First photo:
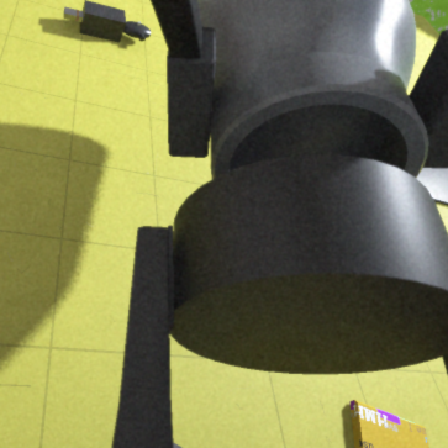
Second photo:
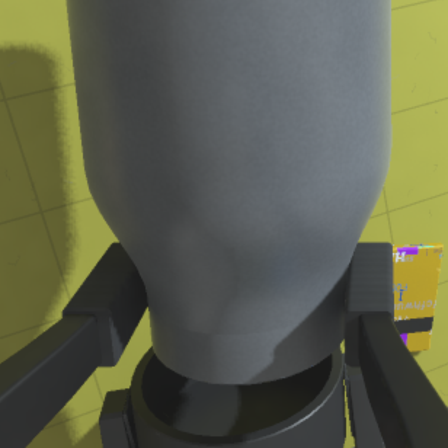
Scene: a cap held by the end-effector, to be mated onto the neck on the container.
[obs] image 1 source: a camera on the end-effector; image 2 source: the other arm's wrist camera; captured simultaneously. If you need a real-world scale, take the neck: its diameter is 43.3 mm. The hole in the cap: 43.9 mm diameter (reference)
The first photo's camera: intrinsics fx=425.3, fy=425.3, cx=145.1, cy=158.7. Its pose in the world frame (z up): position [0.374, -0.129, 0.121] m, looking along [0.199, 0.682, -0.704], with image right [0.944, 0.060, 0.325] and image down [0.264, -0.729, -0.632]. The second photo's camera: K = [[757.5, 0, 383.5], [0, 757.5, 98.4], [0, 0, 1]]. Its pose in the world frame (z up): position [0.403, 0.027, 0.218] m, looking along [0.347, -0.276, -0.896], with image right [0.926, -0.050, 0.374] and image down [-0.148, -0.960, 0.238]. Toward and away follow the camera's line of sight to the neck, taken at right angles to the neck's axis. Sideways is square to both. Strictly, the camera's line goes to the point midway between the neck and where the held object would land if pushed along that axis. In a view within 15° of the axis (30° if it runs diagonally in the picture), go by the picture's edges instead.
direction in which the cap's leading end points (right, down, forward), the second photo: [-0.02, -0.94, -0.33]
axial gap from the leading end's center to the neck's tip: 12.8 mm

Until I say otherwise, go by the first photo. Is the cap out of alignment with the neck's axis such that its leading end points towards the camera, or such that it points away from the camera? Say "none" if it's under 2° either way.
towards

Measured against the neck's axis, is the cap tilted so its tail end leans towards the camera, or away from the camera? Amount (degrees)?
5° away
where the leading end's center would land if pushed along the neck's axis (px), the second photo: [235, 317]

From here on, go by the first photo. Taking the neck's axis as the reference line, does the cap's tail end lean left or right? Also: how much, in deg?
1° left

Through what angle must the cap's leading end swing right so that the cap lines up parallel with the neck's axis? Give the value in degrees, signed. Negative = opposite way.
-1
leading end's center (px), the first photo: [294, 232]
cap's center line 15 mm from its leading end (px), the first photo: [306, 306]
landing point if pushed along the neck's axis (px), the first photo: [286, 184]

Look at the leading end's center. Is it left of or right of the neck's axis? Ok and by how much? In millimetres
5.9 mm left

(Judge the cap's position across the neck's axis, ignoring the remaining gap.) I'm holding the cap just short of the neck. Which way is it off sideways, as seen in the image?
Left.
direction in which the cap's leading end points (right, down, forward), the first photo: [0.09, -0.77, 0.64]
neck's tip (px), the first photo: [313, 170]
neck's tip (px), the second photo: [252, 328]
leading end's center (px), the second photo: [238, 366]
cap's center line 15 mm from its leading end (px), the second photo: [244, 417]
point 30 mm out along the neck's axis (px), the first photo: [344, 304]
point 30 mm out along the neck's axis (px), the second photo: [258, 443]

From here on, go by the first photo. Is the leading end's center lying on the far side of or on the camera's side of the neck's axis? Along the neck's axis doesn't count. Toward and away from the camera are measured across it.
far side

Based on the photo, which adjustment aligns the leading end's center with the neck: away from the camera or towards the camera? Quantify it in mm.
3.0 mm towards
